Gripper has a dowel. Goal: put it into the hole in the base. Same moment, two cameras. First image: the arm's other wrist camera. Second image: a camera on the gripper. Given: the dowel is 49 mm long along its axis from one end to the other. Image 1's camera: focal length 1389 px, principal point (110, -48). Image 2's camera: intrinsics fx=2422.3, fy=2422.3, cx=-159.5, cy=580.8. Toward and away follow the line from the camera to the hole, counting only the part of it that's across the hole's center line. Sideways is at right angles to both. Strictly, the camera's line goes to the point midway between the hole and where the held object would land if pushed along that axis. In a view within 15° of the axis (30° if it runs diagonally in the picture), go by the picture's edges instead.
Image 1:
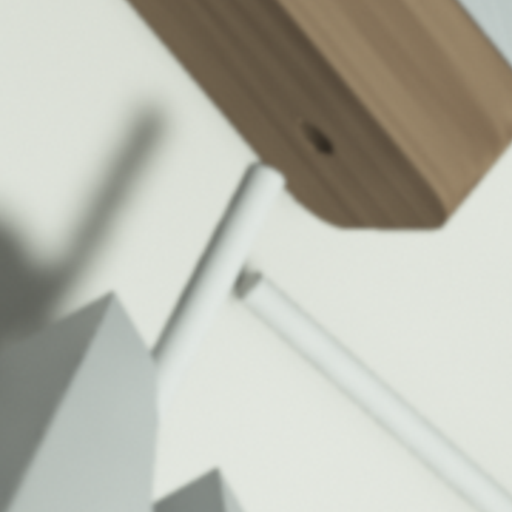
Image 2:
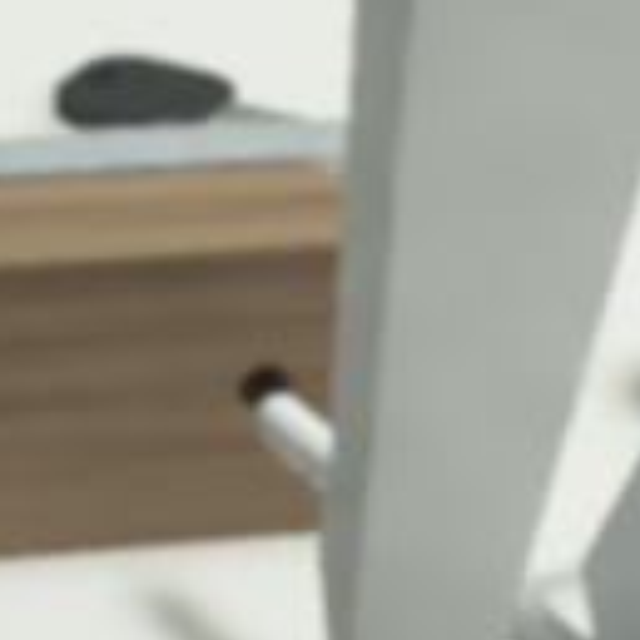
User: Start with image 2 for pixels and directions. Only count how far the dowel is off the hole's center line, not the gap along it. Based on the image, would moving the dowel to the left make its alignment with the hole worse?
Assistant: Yes
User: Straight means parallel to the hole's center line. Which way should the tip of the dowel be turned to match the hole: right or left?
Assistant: Right
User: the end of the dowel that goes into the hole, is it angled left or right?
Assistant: left
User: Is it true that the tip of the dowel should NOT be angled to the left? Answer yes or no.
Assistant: yes
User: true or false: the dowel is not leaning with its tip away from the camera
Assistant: true
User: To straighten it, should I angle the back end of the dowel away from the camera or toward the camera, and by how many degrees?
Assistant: Toward the camera, 9 degrees
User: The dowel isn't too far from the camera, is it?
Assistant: No, it isn't.
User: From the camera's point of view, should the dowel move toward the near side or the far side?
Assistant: Toward the far side.
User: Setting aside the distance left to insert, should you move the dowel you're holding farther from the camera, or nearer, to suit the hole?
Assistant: Farther
